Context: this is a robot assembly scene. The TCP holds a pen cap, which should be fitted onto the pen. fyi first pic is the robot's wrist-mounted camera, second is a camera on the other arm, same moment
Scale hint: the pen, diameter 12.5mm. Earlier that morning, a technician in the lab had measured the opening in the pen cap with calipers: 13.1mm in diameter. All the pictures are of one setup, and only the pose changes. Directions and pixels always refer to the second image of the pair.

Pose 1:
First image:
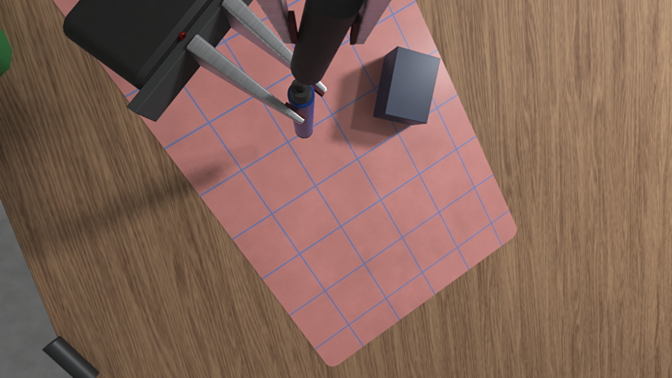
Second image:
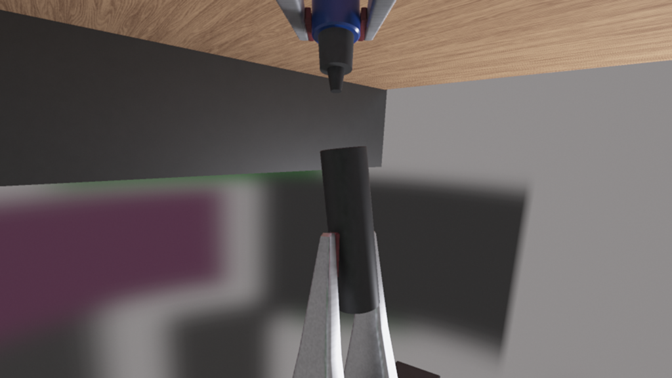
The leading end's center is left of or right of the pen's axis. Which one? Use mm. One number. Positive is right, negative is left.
2
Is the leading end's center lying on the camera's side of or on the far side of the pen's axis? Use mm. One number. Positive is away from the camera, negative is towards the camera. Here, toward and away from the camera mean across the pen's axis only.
3
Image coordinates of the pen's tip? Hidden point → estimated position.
(336, 91)
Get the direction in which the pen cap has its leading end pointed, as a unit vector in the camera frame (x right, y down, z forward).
[-0.10, -0.99, -0.09]

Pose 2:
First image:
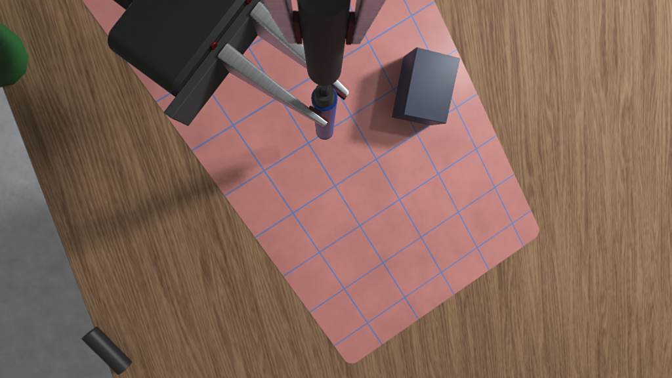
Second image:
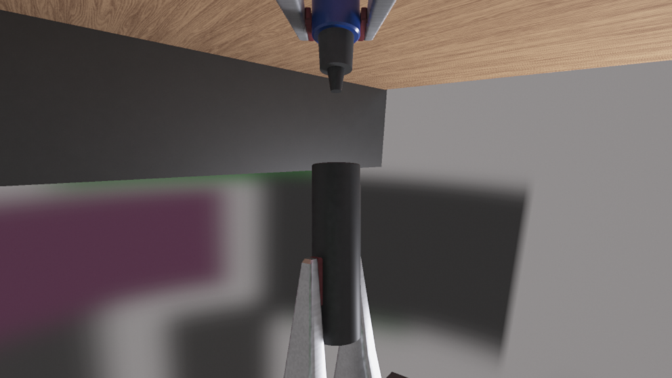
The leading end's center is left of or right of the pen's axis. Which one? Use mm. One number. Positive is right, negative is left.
0
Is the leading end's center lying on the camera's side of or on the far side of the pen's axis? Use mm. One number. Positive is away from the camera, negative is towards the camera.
0
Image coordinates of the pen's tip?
(336, 91)
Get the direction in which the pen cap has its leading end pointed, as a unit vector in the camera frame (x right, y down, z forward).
[0.00, -1.00, 0.03]

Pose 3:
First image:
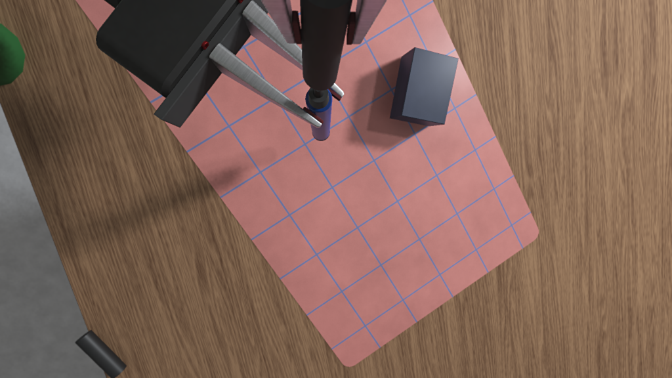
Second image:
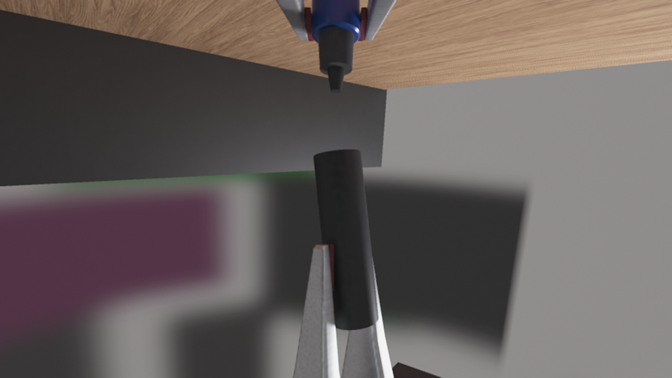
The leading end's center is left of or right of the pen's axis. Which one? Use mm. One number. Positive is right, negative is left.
0
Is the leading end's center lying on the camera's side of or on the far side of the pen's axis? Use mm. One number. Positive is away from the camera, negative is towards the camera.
1
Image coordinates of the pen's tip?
(336, 91)
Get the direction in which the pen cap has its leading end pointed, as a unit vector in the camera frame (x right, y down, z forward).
[-0.10, -0.99, 0.04]
